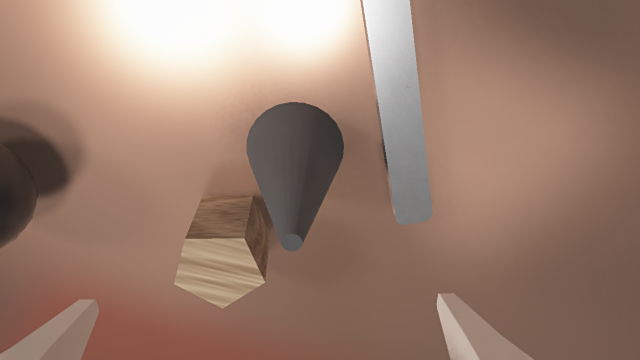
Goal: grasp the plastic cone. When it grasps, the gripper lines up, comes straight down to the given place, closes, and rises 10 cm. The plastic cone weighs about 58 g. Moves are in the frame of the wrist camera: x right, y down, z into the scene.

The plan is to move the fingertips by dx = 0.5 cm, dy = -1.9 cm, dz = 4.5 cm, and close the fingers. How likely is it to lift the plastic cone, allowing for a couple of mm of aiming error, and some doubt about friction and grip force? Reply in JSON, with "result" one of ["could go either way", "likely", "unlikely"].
{"result": "likely"}

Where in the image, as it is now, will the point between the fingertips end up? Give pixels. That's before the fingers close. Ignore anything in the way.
[296, 218]
